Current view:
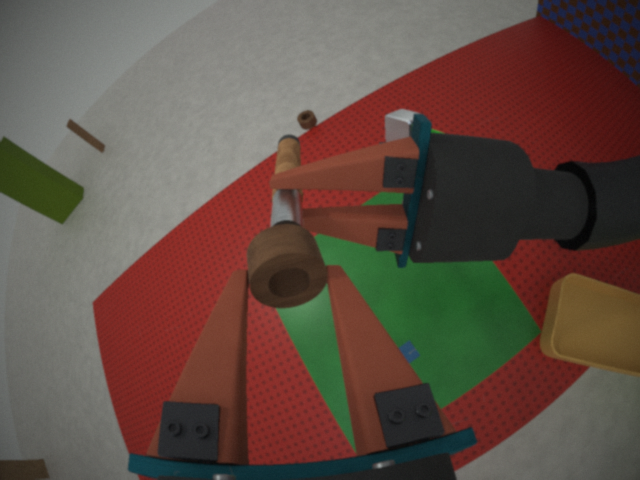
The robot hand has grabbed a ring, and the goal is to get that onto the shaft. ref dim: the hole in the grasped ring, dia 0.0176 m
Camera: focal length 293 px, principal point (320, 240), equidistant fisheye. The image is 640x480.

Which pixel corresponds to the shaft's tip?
(286, 233)

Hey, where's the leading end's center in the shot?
(282, 253)

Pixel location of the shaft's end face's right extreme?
(303, 234)

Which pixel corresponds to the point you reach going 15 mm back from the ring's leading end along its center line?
(287, 276)

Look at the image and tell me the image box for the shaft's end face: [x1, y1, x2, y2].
[269, 220, 304, 246]

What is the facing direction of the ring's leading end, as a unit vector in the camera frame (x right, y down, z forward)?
[-0.25, -0.62, 0.75]

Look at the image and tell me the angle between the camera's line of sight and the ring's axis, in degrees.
42°

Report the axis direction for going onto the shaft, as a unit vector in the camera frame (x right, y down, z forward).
[-0.08, -0.64, 0.77]

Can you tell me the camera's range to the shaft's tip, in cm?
14.4 cm

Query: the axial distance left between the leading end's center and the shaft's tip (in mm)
13.9 mm

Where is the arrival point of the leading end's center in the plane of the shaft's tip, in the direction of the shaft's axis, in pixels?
(282, 234)

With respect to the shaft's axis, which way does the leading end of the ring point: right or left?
Left

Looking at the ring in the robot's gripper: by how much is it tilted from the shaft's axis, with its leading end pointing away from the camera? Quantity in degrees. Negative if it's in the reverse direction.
1

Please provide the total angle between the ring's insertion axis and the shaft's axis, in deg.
10°

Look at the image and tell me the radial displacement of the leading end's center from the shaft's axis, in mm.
2.0 mm
